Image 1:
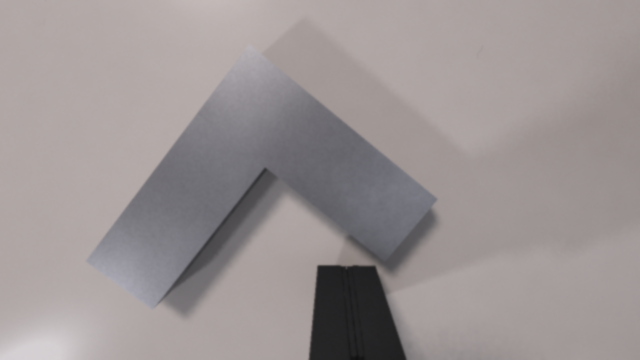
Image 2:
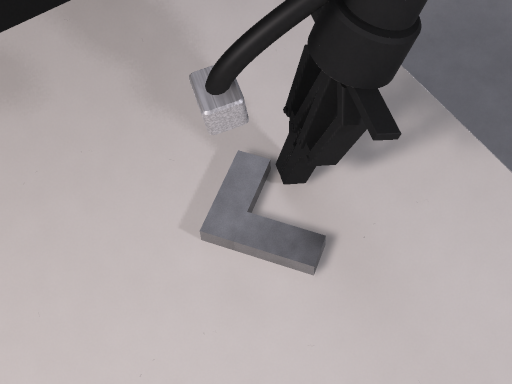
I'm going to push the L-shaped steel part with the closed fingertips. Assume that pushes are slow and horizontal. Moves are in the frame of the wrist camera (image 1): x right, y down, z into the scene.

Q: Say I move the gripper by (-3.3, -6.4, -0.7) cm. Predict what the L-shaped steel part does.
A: It slides, and turns counterclockwise by about 40° (seen from above).

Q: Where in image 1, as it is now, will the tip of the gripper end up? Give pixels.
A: (239, 88)

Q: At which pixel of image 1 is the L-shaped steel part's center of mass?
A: (258, 180)
